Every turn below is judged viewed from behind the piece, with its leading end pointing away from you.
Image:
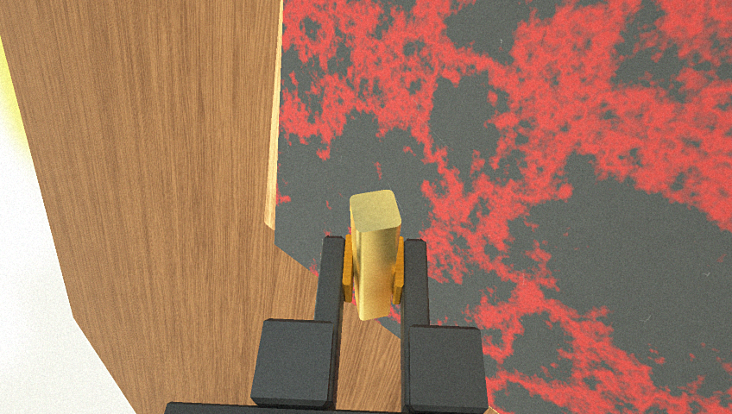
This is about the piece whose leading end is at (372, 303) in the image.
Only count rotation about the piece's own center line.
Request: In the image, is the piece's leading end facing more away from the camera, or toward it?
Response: away

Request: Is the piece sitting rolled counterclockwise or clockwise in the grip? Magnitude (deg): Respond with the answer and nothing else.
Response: counterclockwise, 14°

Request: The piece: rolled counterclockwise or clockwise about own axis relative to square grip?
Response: counterclockwise
